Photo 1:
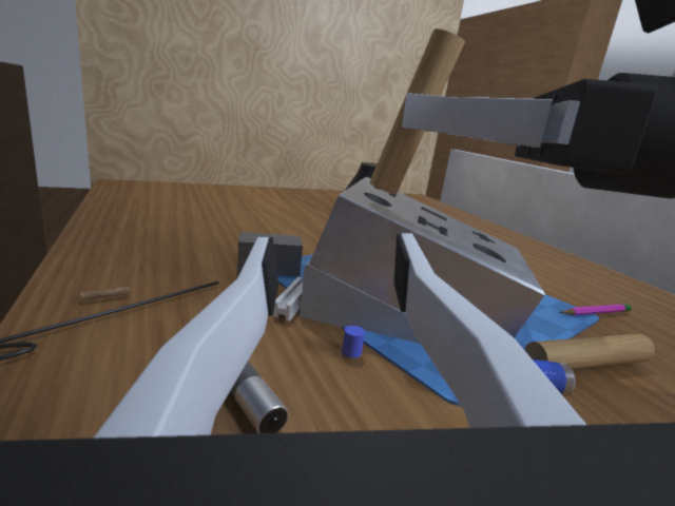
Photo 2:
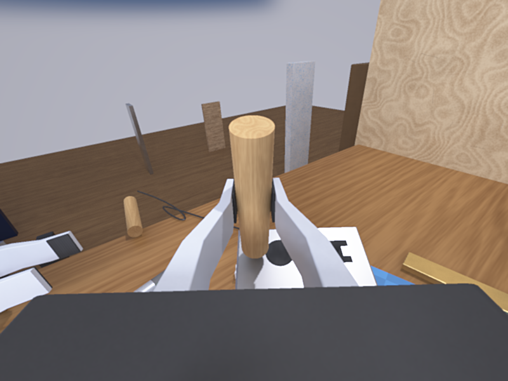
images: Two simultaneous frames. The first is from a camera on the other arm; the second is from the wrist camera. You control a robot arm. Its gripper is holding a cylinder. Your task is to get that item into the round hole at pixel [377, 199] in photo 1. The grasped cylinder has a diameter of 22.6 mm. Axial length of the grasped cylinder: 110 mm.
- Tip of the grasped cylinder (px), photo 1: x=383, y=188
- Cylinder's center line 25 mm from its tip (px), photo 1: x=396, y=156
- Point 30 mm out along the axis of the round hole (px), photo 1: x=393, y=165
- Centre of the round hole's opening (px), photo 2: x=279, y=252
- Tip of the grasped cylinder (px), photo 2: x=254, y=246
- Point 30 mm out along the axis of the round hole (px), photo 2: x=280, y=233
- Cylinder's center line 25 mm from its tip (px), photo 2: x=254, y=228
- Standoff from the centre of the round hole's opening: 14.0 mm
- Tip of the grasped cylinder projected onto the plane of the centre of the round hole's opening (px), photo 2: x=255, y=254
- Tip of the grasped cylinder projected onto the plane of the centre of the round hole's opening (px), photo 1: x=375, y=204
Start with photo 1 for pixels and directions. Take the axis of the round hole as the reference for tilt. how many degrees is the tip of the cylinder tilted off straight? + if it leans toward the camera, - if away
+2°
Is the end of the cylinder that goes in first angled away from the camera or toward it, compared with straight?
toward
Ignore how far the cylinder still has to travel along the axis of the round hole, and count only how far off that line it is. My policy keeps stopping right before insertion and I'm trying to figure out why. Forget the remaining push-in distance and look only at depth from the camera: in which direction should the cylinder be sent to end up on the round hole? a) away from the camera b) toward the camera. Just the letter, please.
a
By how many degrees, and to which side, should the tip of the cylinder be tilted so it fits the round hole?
2° to the left
